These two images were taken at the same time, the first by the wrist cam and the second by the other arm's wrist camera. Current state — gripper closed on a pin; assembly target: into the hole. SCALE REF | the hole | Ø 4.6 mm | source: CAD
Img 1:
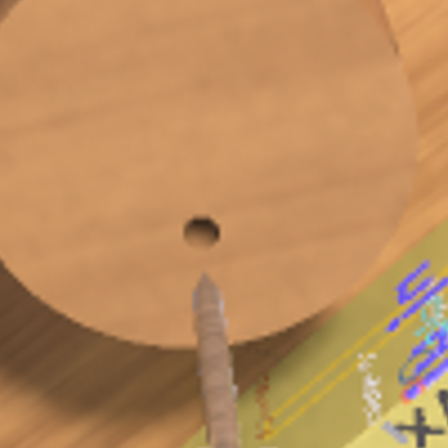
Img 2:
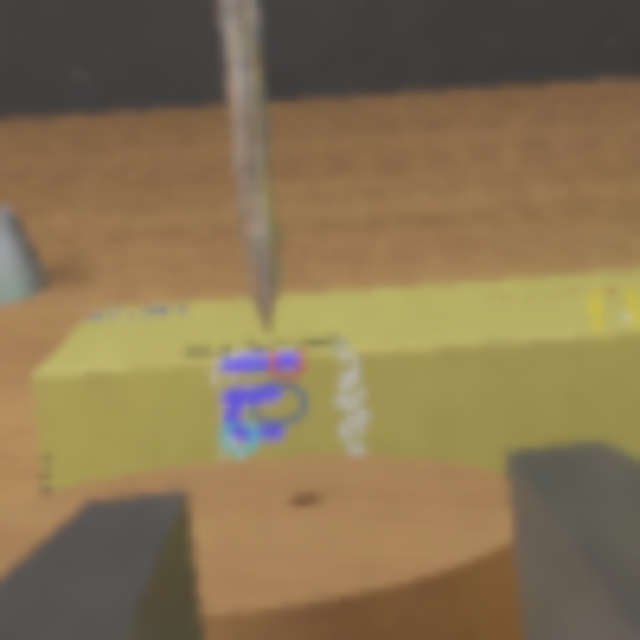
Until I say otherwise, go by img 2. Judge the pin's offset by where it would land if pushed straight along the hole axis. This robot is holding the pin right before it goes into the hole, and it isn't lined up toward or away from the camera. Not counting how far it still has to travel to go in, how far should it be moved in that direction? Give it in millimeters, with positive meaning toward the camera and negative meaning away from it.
-2.0 mm

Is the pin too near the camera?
Yes

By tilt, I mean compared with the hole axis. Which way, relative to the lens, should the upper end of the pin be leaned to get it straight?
Toward the lens

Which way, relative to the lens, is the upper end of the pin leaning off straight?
Away from the lens
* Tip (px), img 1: (204, 273)
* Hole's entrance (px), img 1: (201, 233)
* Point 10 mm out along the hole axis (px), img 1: (202, 273)
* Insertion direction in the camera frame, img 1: [0.03, -0.59, 0.81]
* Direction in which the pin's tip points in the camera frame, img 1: [-0.02, -0.61, 0.79]
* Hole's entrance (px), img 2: (313, 499)
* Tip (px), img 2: (267, 333)
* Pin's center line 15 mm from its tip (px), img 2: (253, 169)
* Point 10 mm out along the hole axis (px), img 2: (304, 392)
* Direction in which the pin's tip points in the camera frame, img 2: [0.09, 1.00, 0.02]
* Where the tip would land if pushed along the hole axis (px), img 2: (282, 507)
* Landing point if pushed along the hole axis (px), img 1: (202, 207)

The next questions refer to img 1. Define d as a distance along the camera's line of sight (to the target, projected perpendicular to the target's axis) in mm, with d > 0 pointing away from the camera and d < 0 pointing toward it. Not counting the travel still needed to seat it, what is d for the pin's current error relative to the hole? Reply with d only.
-3.5

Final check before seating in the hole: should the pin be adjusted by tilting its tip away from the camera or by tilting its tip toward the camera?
It should be adjusted by tilting its tip 2° away from the camera.

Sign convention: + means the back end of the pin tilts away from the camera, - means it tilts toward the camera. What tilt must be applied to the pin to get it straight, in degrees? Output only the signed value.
-2
